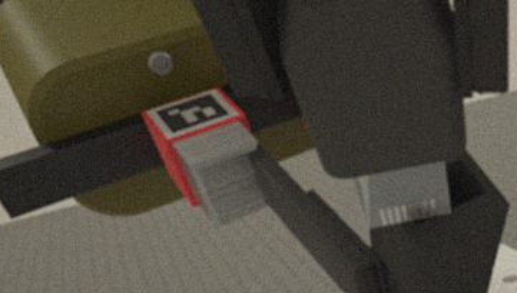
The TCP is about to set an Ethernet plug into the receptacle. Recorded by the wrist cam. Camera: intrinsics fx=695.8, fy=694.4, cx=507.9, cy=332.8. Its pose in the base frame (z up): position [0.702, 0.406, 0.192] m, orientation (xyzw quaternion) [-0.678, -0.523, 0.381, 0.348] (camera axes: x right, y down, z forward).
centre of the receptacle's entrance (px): (439, 190)
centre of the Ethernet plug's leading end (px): (406, 203)
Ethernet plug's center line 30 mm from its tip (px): (367, 26)
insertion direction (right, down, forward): [-0.16, 0.47, 0.87]
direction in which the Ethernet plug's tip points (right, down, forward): [0.00, 0.44, 0.90]
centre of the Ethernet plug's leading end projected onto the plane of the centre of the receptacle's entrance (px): (406, 207)
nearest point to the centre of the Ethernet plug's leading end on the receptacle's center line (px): (439, 186)

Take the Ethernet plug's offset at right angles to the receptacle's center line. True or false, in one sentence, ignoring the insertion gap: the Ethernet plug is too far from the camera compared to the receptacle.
False, it is not too far from the camera.

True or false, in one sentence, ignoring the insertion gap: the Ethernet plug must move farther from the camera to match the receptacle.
True, it must move farther from the camera.

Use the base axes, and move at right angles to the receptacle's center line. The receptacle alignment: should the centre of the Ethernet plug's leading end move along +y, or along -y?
+y

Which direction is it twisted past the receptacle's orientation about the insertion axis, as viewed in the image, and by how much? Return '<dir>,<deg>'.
clockwise,22

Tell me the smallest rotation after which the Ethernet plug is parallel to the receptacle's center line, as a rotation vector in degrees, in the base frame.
[-7, 0, 6]

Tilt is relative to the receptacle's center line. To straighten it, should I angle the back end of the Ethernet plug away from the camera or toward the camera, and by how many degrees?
Away from the camera, 2 degrees

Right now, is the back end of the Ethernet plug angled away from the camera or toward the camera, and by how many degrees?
Toward the camera, 2 degrees

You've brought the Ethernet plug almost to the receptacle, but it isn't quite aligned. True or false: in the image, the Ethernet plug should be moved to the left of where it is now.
False

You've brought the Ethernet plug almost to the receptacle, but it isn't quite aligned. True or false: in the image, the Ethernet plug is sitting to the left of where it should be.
True

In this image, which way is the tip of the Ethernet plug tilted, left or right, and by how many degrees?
Right, 9 degrees

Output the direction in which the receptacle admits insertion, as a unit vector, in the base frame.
[-0.59, -0.18, -0.79]
